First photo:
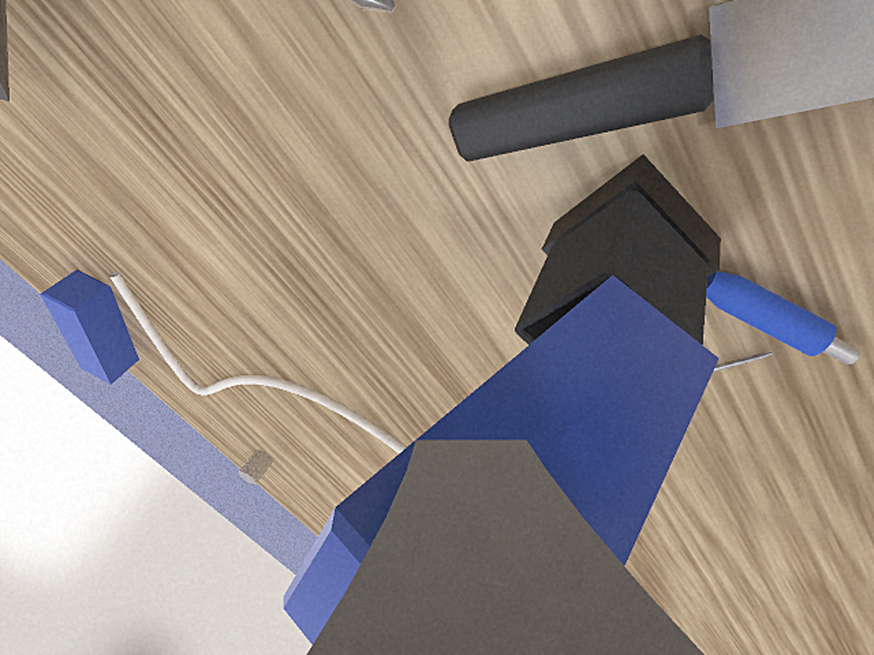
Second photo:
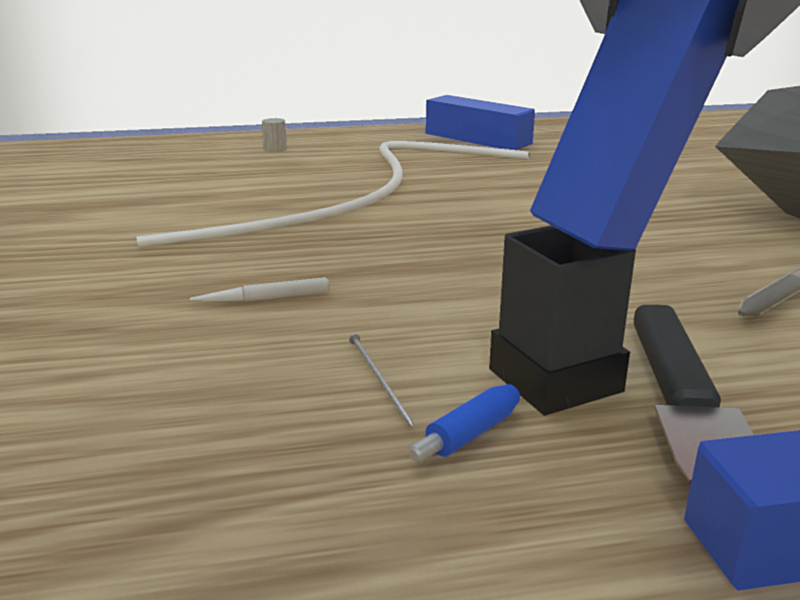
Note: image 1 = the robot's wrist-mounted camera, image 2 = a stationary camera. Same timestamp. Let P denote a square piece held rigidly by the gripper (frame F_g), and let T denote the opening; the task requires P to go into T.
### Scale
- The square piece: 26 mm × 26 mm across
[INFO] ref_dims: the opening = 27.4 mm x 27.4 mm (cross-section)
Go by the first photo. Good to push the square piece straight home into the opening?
No. Tilt the square piece's tail end 13° right and 16° away from the camera, pivoting on its tip. Twist it 18° clockwise, as seen from its tail end. Move the square piece 6 mm left and 5 mm away from the camera. Then push it straight in.
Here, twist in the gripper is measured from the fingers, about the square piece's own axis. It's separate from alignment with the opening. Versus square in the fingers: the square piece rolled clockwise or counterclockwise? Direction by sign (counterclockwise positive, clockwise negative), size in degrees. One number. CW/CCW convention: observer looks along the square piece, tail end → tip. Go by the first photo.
-21
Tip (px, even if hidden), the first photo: (626, 353)
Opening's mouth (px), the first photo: (601, 345)
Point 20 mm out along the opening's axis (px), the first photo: (584, 408)
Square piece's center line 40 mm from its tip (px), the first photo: (548, 450)
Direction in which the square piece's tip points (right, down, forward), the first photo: [0.59, -0.35, 0.73]
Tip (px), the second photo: (581, 233)
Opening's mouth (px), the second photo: (568, 242)
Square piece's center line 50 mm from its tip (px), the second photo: (650, 80)
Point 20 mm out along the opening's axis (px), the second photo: (574, 183)
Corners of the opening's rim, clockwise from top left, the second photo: (510, 235), (576, 223), (629, 249), (560, 264)
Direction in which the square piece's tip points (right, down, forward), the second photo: [-0.34, 0.89, 0.31]
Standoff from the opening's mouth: 6 mm
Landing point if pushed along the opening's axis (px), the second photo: (579, 250)
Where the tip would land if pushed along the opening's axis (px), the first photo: (629, 336)
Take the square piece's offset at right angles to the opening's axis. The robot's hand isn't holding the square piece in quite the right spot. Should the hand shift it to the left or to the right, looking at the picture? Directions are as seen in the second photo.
It should shift it to the left.
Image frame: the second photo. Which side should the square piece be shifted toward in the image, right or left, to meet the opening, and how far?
Left, 4 mm
